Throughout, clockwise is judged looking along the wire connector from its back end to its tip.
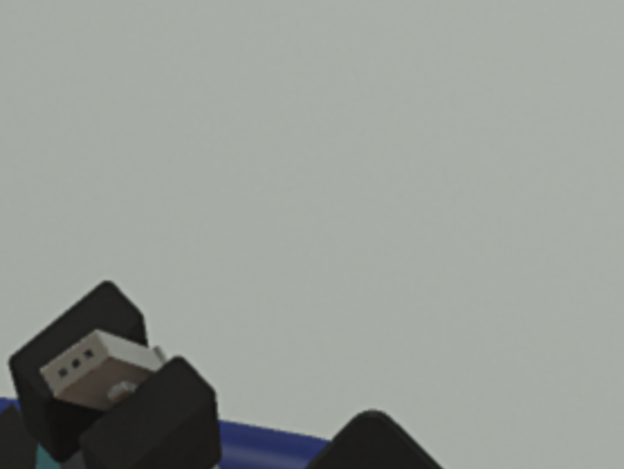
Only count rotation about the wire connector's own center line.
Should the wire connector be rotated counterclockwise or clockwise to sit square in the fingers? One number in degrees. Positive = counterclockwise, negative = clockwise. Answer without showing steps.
-11
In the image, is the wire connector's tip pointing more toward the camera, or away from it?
Toward
